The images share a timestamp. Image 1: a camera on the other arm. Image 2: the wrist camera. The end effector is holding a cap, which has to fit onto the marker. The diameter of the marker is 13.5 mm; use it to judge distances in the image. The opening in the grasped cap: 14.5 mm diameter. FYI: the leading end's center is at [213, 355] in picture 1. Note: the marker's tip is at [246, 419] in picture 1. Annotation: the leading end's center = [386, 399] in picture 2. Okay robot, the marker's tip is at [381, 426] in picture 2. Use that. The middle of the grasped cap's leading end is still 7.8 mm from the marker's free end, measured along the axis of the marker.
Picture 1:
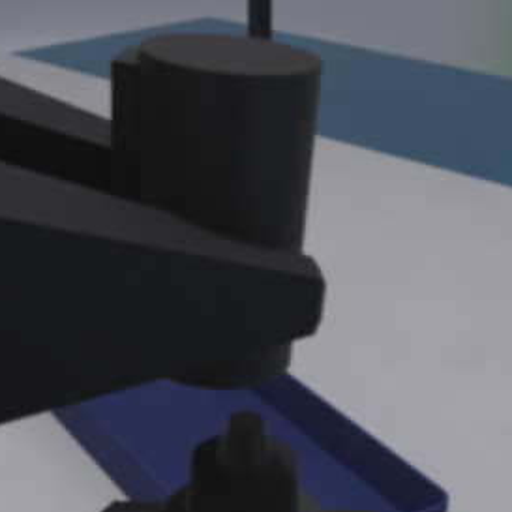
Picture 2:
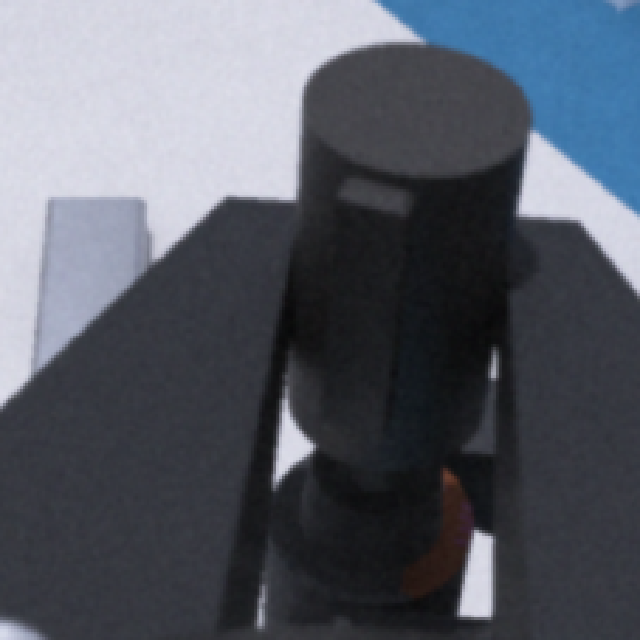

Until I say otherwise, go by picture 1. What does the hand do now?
Tilt the cap's rear end 2 deg to the left, pivoting on its leading end. Move the cap 3.8 mm to the right. Then slide it straight on.
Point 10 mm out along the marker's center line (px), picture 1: [249, 336]
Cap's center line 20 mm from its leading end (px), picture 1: [225, 165]
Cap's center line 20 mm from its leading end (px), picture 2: [406, 214]
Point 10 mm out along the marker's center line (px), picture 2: [391, 348]
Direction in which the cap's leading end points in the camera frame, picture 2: [-0.10, 0.76, 0.65]
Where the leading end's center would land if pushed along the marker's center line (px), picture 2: [379, 459]
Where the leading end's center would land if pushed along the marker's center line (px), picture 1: [212, 419]
